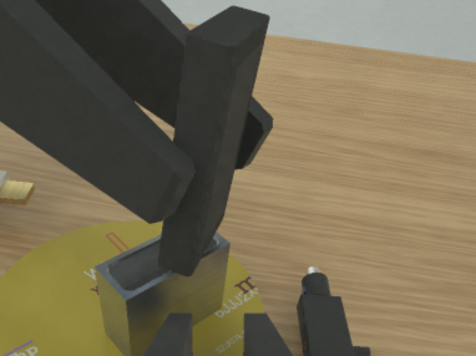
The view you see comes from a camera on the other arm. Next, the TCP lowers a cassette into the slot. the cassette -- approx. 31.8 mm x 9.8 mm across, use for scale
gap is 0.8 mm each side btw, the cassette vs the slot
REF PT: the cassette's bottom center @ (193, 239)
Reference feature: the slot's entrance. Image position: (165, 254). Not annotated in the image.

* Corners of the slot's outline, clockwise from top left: (105, 267), (196, 222), (219, 242), (128, 291)
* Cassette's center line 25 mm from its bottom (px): (207, 163)
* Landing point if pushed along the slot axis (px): (192, 254)
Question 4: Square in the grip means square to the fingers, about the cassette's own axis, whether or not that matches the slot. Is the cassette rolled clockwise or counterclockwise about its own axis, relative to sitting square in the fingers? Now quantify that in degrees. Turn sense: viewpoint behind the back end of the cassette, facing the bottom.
15 degrees counterclockwise
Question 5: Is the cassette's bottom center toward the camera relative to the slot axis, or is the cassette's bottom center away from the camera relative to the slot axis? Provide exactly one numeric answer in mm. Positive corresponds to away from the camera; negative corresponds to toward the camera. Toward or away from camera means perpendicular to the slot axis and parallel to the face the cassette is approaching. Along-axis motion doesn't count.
0
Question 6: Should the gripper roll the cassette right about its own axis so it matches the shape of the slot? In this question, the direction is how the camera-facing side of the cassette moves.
No
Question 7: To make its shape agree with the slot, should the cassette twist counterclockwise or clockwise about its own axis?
Clockwise
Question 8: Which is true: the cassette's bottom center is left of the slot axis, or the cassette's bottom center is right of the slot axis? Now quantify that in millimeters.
8 mm right
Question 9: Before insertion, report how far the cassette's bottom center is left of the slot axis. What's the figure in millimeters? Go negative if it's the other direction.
-8
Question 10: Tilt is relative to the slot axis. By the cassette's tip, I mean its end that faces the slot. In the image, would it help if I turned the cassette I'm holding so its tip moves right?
Yes
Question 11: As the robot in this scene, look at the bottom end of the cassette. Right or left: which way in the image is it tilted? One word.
left
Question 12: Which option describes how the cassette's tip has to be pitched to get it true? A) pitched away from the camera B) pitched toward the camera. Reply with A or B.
A
